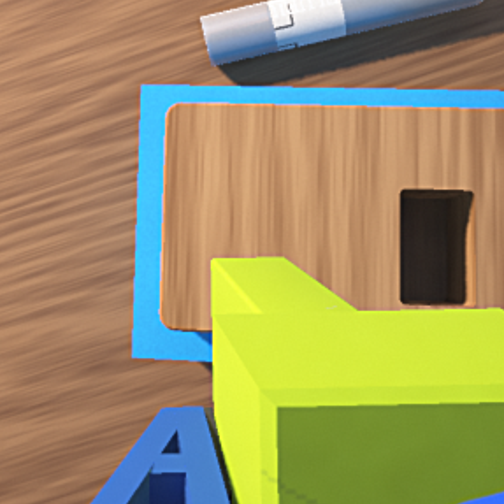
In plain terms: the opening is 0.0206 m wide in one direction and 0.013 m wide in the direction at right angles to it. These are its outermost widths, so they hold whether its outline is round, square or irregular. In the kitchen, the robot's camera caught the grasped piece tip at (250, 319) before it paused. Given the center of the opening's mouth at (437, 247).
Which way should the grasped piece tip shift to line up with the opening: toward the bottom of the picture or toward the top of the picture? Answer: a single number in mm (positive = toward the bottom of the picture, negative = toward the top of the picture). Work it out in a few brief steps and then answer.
Tip at (250, 319), opening at (437, 247)
Gap along the axis ≈ 20.7 mm
Pushed straight in, it lands at (250, 313)
Its miss has a component of 66.3 px toward the bottom of the picture
Scale that way ≈ 5.68 px/mm
Offset = 66.3 / 5.68 = 11.7 mm
Answer: -11.7
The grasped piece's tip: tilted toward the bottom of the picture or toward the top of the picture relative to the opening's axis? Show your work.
Tip at (250, 319)
50 mm back along its center line: (314, 400)
If it were straight, that would be at (249, 343)
The difference has a component of 56.5 px toward the bottom of the picture
At about 8.88 px/mm, that's 56.5 / 8.88 = 6.4 mm
Its rear end leans asin(6.4 / 50) = 7° that way, so its tip points toward the top of the picture
Answer: Up
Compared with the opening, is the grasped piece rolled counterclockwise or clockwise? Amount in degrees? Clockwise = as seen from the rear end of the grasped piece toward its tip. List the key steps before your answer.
Across its tip, its midline runs from (212, 320) to (288, 318)
Matched to the opening, that would run from (212, 318) to (288, 320)
So it's rolled about 3° counterclockwise
Answer: 3° counterclockwise
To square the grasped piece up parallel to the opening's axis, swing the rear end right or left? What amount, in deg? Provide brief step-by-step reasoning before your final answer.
Tip at (250, 319)
50 mm back along its center line: (314, 400)
If it were straight, that would be at (249, 343)
The difference has a component of 64.1 px right
At about 8.76 px/mm, that's 64.1 / 8.76 = 7.3 mm
Its rear end leans asin(7.3 / 50) = 8° that way, so its tip points left
Answer: 8° left
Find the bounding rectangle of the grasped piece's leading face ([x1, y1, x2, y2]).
[210, 257, 289, 382]
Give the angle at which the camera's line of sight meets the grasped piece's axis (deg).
13
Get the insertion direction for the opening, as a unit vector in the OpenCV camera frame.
[0.13, 0.14, 0.98]
